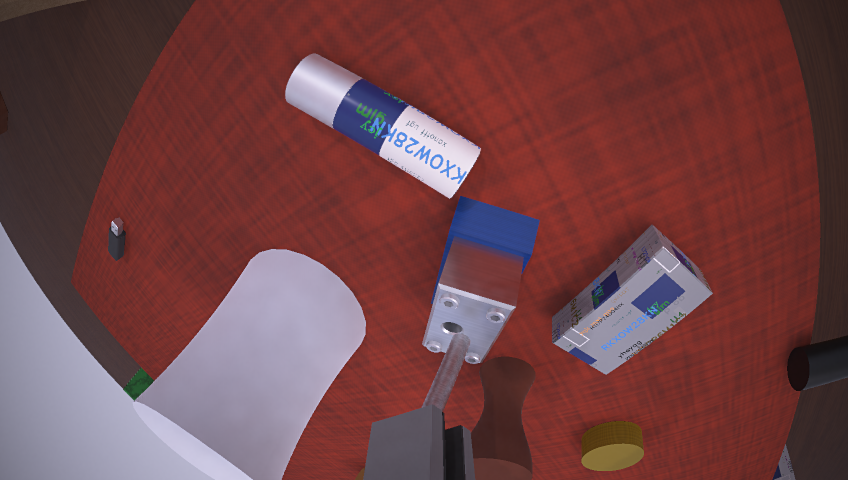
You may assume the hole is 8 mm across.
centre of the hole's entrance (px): (452, 328)
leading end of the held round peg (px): (462, 337)
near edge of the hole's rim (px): (453, 323)
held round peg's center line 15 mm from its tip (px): (449, 369)
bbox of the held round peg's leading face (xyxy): [456, 333, 468, 341]
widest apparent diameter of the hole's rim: 20 px
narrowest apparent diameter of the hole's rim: 10 px
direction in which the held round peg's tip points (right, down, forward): [0.37, -0.58, 0.73]
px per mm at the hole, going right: 2.5
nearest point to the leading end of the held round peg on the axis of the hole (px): (448, 341)
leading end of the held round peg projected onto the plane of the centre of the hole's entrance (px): (466, 323)
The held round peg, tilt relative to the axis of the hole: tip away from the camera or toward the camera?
away
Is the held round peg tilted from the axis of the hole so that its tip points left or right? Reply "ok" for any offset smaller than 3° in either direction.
right
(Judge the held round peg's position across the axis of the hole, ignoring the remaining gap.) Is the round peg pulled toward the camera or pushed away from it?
pulled
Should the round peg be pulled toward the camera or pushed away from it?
pushed
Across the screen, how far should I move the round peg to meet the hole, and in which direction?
4.7 mm to the left
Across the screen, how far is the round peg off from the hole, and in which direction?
4.7 mm to the right
